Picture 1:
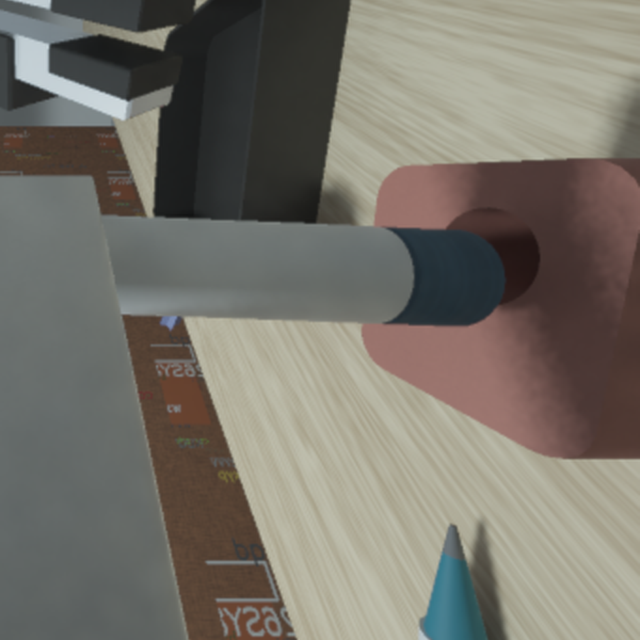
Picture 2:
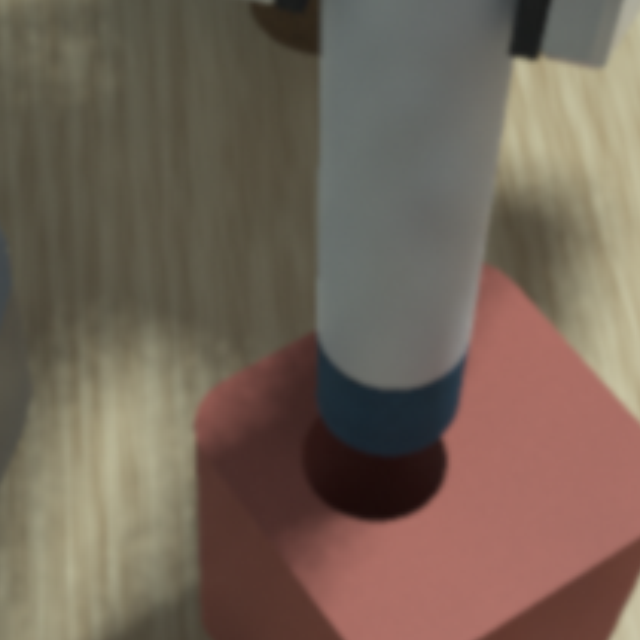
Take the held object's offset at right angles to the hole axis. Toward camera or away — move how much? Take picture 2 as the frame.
4 mm toward the camera.
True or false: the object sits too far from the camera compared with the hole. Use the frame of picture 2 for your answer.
True
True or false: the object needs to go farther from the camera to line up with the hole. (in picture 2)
False
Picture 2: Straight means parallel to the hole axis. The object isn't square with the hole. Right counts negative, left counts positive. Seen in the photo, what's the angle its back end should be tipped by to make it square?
-2.0°
